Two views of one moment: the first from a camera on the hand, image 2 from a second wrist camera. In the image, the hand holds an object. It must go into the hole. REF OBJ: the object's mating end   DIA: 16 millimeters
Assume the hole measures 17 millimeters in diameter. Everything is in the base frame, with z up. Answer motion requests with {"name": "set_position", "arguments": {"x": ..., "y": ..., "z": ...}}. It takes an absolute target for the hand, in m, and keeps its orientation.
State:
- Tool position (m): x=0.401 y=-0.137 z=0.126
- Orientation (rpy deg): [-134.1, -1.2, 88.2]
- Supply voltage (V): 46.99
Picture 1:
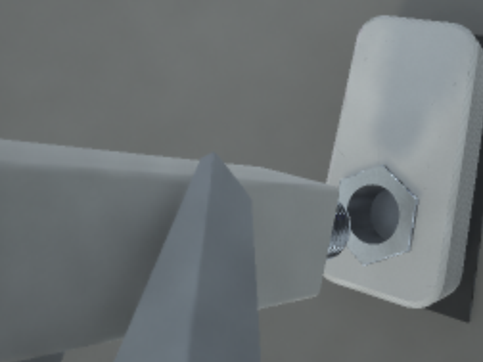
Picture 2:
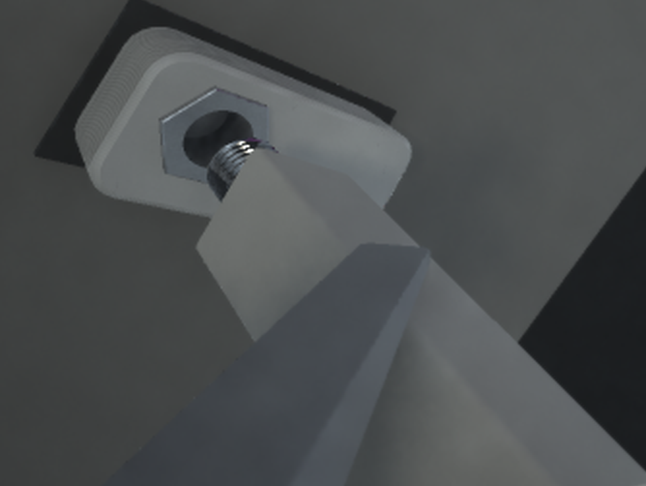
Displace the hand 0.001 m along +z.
{"name": "set_position", "arguments": {"x": 0.401, "y": -0.137, "z": 0.127}}
